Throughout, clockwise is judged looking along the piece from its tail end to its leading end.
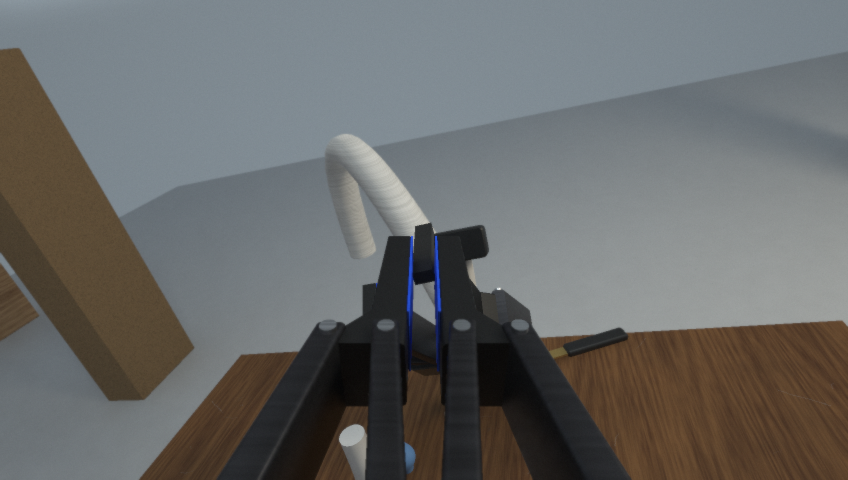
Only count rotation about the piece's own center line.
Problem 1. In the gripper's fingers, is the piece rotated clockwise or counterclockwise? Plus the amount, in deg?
14° counterclockwise
